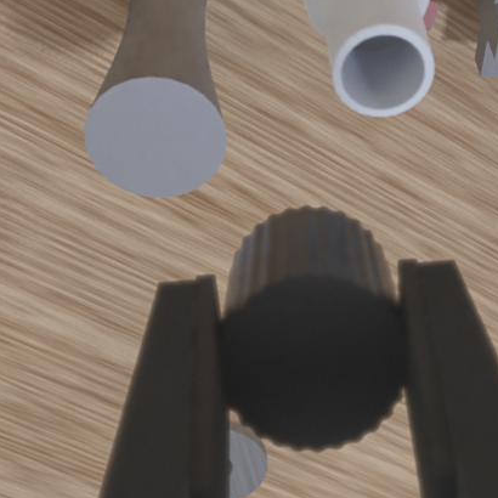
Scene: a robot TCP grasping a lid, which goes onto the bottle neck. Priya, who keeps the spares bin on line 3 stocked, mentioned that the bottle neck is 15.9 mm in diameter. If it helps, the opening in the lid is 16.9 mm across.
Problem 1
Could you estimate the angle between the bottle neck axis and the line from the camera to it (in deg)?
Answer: 29.9°

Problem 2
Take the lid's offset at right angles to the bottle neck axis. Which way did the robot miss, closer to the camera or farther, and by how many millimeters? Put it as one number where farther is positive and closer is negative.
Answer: +8 mm

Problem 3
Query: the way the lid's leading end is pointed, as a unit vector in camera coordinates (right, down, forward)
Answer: [-0.04, -0.34, 0.94]

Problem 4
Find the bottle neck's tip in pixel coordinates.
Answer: (383, 73)

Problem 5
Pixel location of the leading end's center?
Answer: (310, 283)

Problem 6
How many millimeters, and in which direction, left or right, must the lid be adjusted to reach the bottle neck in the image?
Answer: 14 mm, right

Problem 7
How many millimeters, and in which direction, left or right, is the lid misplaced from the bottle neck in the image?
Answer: 14 mm, left

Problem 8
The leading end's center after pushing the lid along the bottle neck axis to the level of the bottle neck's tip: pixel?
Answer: (297, 132)

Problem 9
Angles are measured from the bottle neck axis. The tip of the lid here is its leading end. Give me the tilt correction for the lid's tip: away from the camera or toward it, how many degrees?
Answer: Toward the camera, 20.8°

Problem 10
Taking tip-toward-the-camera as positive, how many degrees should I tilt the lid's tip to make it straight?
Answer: 20.8 degrees

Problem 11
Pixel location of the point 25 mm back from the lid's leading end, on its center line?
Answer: (313, 354)

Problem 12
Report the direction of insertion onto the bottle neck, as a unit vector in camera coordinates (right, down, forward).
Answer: [-0.07, -0.65, 0.76]

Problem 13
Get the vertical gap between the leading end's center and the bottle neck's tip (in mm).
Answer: 38 mm
